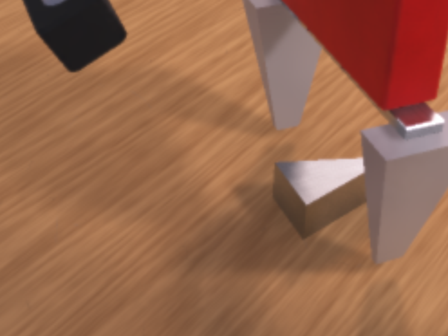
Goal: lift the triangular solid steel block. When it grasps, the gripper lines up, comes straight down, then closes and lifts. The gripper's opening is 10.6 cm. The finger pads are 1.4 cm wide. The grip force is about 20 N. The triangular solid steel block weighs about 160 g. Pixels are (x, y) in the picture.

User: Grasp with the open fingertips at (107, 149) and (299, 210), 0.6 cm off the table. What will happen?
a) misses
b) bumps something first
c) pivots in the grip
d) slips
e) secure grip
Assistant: b
